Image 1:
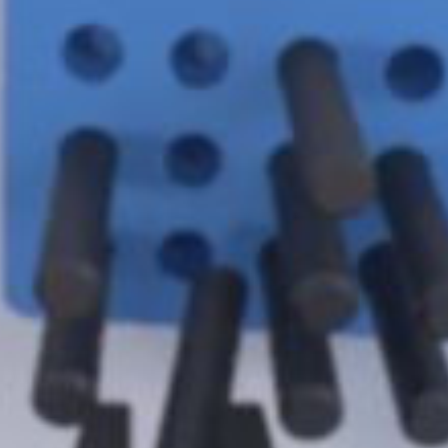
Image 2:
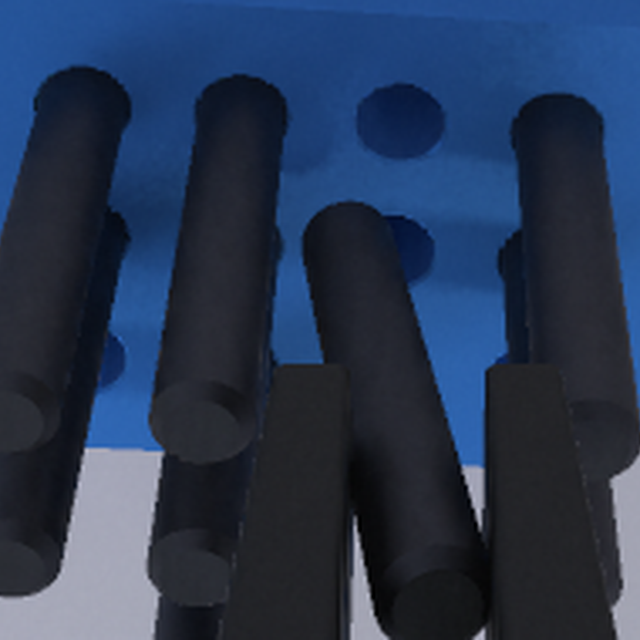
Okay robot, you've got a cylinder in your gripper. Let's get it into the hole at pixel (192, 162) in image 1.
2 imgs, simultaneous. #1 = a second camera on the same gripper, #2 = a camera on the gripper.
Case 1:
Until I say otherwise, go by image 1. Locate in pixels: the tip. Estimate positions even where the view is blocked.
(220,283)

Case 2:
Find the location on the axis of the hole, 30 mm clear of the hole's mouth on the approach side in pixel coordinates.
(195,252)

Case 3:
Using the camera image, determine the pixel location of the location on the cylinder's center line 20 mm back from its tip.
(202,378)

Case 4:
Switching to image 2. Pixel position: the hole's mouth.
(390,253)

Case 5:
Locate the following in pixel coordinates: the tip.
(345,238)

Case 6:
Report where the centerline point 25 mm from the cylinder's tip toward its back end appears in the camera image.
(381,381)

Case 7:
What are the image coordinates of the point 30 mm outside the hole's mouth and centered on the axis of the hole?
(387,471)

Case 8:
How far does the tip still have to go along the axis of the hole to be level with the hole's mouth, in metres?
0.014 m

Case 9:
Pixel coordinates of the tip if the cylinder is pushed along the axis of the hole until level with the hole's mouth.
(350,147)

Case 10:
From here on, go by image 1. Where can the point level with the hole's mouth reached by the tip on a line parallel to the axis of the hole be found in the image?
(217,240)

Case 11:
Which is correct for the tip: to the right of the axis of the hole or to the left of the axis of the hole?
right

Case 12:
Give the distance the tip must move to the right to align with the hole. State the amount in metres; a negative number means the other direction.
-0.003

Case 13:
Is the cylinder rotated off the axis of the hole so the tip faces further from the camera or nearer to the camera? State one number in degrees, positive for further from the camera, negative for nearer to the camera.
-10

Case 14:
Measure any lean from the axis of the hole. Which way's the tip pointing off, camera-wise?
Toward the camera.

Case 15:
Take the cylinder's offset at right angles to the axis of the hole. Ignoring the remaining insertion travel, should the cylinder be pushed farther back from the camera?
No.

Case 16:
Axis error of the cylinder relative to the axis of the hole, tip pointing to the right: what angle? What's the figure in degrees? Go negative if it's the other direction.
9

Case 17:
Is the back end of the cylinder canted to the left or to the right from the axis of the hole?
left

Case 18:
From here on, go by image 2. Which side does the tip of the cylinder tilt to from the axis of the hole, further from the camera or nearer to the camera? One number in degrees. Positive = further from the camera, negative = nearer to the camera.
11

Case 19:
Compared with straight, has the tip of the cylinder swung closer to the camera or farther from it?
farther
